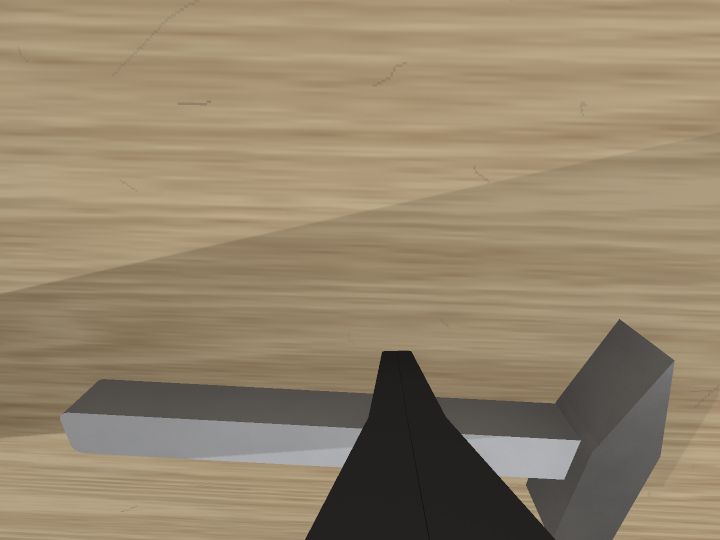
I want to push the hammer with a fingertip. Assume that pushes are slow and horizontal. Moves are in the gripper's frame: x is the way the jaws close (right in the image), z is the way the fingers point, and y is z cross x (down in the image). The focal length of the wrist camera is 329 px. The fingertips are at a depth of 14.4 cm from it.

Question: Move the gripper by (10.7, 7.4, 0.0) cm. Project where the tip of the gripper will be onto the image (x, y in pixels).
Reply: (603, 471)

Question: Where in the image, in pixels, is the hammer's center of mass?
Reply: (557, 450)

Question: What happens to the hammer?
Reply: It slides along with almost no turn.

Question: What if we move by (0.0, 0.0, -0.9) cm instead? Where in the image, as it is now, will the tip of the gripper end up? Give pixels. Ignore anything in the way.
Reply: (398, 369)

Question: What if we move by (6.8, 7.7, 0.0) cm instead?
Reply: (526, 474)
